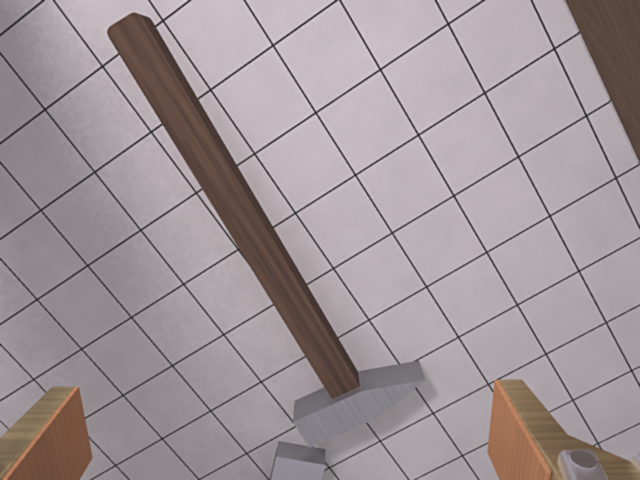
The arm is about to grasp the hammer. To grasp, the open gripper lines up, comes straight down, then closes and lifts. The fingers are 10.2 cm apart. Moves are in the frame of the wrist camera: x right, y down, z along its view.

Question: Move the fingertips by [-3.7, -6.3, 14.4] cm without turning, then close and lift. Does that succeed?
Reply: No.

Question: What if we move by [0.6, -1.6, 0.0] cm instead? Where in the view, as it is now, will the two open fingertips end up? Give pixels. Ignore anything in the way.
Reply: [109, 357] and [513, 351]

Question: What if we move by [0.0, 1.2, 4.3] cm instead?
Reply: [145, 412] and [447, 407]

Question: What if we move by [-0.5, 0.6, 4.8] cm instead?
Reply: [136, 389] and [429, 384]
